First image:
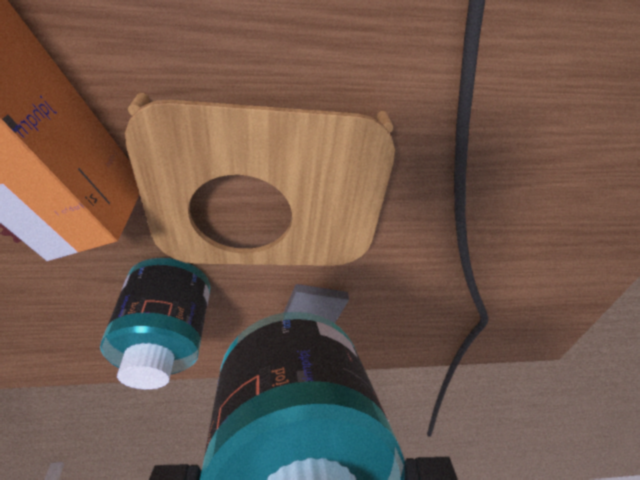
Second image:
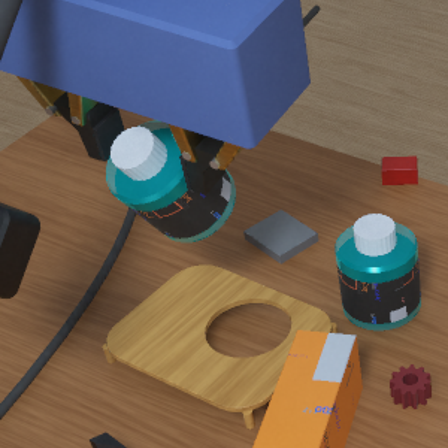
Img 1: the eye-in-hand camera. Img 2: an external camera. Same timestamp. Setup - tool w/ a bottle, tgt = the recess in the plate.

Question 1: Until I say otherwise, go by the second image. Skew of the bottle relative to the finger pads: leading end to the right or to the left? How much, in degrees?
9° right

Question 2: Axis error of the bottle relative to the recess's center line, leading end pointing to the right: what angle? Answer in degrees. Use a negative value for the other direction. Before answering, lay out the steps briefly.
Leading end at [197, 204]
50 mm back along its center line: [144, 158]
If it were straight, that would be at [178, 124]
The difference has a component of 40.5 px to the left
At about 2.1 px/mm, that's 40.5 / 2.1 = 19.3 mm
Its rear end leans asin(19.3 / 50) = 23° that way, so its leading end points to the right
Answer: 23

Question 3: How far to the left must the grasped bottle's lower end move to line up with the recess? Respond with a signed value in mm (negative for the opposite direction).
-12.0

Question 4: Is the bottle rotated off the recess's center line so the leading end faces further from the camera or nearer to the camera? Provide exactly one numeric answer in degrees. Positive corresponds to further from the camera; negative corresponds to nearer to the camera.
19

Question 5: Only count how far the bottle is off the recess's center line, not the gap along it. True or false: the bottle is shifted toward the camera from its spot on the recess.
False

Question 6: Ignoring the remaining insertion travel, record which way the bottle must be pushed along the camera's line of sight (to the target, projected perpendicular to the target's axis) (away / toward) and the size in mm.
Toward, 19.4 mm
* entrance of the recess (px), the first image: [241, 217]
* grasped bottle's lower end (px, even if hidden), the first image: [290, 372]
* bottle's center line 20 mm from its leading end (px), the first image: [295, 412]
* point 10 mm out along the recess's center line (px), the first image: [239, 231]
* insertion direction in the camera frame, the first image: [-0.09, -0.69, 0.72]
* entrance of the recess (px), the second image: [248, 327]
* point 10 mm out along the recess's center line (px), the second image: [245, 314]
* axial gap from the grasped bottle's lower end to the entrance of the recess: 76.8 mm
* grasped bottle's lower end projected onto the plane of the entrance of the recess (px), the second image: [222, 309]
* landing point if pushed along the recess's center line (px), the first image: [288, 225]
